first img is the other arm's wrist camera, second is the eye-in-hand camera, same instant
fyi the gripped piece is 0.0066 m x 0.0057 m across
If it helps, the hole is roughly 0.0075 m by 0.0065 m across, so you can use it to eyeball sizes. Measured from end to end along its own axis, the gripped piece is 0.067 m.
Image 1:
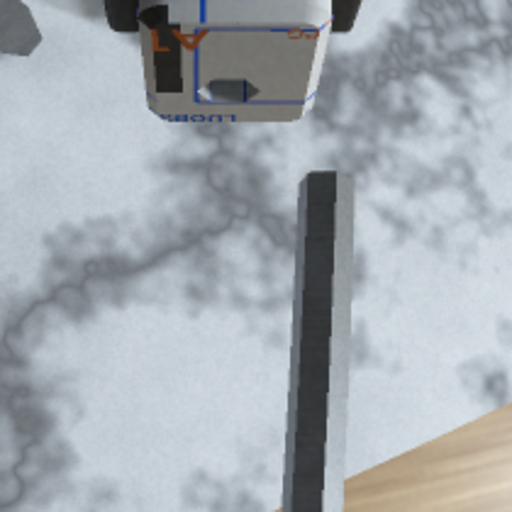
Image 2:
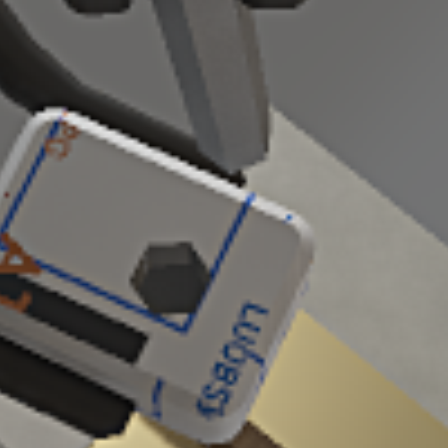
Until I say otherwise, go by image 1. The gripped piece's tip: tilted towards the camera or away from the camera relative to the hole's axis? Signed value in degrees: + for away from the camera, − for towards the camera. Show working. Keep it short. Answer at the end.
If it were straight, the gripped piece would be seen about 70° from end-on
It's seen about 67° from end-on
Its tail end leans 70 - 67 = 3° towards the camera, so its tip points away from the camera
Answer: 3
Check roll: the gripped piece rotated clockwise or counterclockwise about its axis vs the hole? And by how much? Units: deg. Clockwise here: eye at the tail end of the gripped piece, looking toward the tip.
counterclockwise, 16°
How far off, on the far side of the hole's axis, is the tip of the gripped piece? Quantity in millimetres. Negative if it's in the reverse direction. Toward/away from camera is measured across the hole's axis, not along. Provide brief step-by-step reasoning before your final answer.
Image 1: tip at (326, 179), hole at (228, 91)
Image 2: tip at (236, 138), hole at (171, 278)
Let g be the gap along the axis, d the offset away from image 1's camera, and s the offset to the right in image 1
s ≈ 11.2 mm
In image 1 it looks 10.2 mm out along the axis: 0.91 g + 0.42 d - 0.02 s = 10.2
In image 2 it looks 6.4 mm across the axis (right is positive): 0.91 d + 0.42 s = 6.4
Solving: g = 10.6 mm, d = 1.9 mm
Answer: 1.9
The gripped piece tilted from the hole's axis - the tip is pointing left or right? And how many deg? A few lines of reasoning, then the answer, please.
Tip at (326, 179)
30 mm back along its center line: (315, 437)
If it were straight, that would be at (334, 439)
The difference has a component of 19.2 px left
At about 9.26 px/mm, that's 19.2 / 9.26 = 2.1 mm
Its tail end leans asin(2.1 / 30) = 4° that way, so its tip points right
Answer: right, 4°
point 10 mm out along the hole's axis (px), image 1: (229, 170)
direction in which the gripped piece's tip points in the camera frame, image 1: [0.08, -0.92, 0.38]
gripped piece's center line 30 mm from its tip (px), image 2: (209, 30)
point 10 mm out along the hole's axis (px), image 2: (169, 251)
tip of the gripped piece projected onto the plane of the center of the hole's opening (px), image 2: (234, 173)
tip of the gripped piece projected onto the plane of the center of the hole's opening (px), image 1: (323, 95)
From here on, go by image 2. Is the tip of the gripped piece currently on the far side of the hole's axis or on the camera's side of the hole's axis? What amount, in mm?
far side, 9.7 mm
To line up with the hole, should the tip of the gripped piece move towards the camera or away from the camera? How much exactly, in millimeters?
towards, 9.7 mm
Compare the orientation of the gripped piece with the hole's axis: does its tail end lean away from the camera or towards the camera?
towards
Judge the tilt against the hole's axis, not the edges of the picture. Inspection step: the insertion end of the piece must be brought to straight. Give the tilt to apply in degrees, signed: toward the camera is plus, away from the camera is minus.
3°
